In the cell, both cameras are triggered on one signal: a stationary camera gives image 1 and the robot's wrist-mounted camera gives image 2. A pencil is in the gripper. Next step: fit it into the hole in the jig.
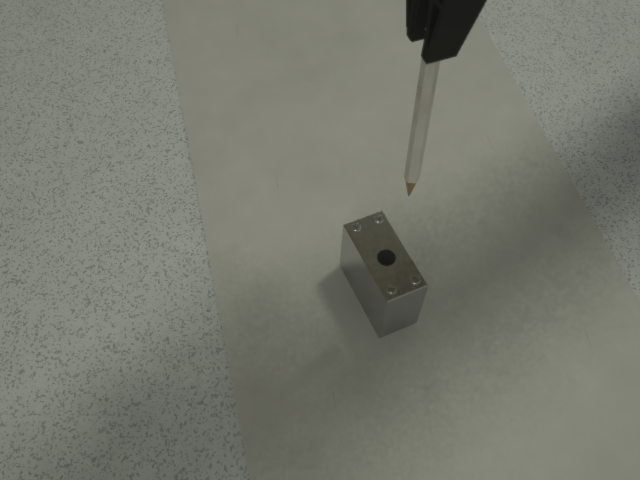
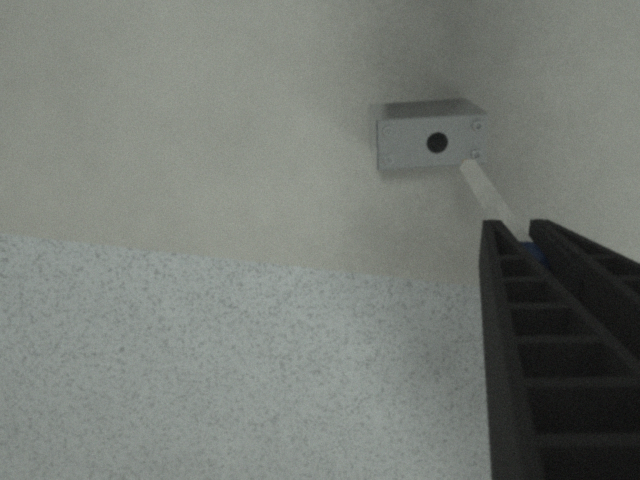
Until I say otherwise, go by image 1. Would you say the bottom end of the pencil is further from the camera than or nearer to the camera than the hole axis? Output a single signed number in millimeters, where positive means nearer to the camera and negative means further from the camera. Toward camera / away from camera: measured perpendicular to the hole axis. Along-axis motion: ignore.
-3.3
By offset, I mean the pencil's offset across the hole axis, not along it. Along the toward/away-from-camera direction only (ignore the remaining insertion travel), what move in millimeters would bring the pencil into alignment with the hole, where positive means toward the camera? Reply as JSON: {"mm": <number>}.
{"mm": 3.3}
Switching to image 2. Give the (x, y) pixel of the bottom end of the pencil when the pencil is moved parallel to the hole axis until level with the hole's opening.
[438, 131]
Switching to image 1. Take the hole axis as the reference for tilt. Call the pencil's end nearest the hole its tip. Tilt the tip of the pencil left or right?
Left
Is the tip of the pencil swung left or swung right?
It's swung right.
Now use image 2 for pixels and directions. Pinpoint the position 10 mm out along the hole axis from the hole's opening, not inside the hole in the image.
[441, 147]
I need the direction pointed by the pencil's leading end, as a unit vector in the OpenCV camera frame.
[0.06, -0.37, 0.93]
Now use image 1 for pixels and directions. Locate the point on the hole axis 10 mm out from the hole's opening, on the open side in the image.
[388, 248]
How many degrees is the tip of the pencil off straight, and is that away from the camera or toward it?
3°, toward the camera
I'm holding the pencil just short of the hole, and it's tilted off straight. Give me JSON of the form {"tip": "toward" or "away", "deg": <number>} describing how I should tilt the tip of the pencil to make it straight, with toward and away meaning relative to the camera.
{"tip": "away", "deg": 3}
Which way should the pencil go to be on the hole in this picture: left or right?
left
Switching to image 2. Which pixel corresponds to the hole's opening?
[437, 142]
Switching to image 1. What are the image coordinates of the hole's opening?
[386, 257]
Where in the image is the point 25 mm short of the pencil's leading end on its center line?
[414, 160]
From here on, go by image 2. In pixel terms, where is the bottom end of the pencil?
[463, 159]
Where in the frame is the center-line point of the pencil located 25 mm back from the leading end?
[474, 176]
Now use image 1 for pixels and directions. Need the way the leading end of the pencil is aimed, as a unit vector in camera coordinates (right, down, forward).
[0.00, 0.59, 0.81]
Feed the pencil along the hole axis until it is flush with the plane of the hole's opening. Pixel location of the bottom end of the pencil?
[395, 254]
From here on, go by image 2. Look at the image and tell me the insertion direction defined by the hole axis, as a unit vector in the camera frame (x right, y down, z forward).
[-0.01, -0.38, 0.93]
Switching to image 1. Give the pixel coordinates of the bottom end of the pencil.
[408, 195]
